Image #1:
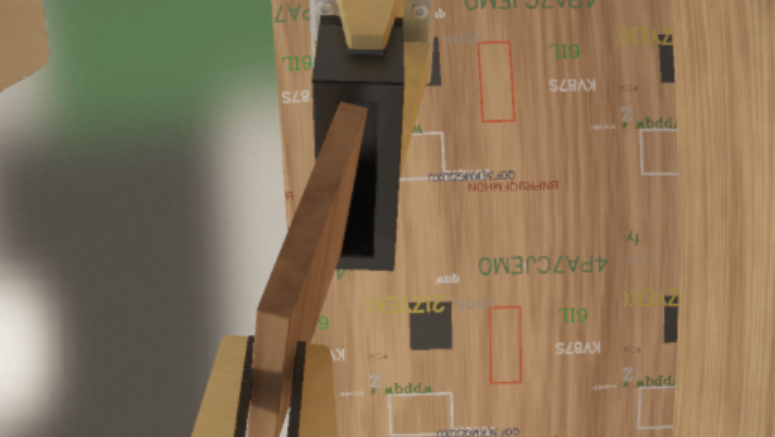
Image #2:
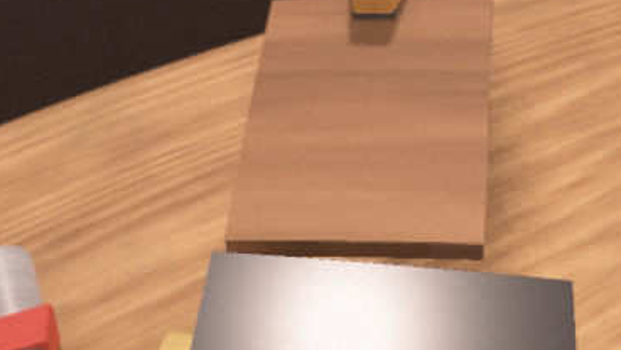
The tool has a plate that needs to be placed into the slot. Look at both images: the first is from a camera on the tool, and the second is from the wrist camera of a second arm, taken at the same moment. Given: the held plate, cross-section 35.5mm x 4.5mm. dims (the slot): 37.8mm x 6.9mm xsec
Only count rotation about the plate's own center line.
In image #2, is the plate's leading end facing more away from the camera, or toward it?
Toward
